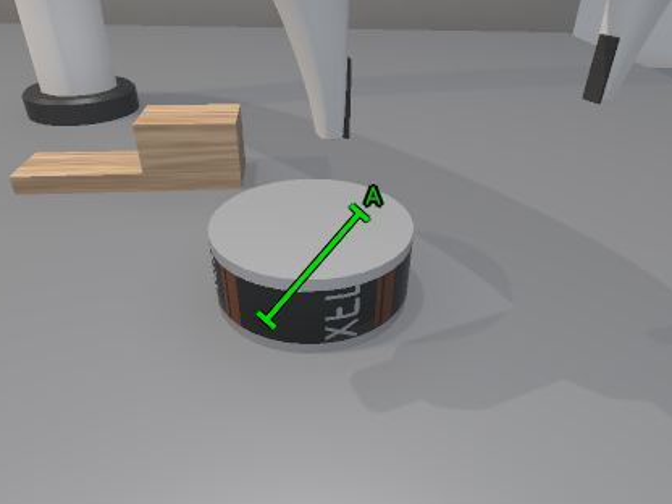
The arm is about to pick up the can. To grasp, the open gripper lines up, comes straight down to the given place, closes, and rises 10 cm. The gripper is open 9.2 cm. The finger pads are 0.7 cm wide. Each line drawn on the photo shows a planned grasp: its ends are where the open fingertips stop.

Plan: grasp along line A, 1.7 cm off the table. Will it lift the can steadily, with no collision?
Yes.
